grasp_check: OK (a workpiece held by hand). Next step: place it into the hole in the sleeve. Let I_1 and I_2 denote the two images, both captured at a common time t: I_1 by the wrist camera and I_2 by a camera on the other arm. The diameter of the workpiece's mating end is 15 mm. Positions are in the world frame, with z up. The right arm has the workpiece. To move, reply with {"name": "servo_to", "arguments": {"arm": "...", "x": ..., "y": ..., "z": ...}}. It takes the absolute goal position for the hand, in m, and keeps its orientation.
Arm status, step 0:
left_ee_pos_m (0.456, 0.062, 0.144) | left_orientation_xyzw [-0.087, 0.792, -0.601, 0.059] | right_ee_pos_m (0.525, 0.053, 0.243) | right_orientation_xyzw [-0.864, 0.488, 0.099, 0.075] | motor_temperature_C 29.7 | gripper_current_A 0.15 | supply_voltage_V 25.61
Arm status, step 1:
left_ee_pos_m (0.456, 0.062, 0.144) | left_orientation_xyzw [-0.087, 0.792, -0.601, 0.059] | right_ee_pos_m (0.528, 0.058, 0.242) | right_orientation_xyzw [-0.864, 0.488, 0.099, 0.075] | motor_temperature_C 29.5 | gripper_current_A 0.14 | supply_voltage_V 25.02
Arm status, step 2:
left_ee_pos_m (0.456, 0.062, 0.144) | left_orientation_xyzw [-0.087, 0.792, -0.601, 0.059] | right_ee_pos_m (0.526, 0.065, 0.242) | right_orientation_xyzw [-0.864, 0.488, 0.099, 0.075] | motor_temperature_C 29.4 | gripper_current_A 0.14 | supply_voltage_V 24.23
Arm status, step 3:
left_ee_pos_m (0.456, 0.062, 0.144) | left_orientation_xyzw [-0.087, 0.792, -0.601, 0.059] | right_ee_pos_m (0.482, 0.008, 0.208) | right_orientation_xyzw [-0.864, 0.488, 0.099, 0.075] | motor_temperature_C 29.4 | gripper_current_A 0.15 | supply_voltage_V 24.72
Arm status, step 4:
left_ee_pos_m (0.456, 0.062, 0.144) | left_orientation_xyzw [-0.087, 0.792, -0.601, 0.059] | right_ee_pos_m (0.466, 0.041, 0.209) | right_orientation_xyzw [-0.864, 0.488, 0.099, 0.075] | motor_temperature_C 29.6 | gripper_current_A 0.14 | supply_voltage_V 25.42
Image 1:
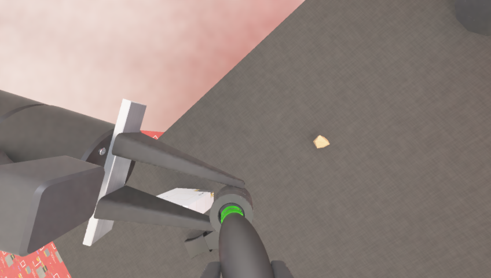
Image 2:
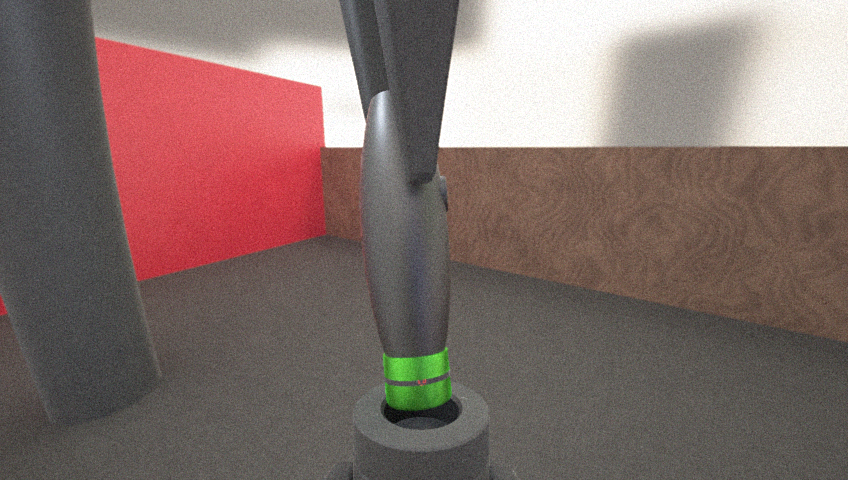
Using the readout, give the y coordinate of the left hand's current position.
0.062

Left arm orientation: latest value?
[-0.087, 0.792, -0.601, 0.059]
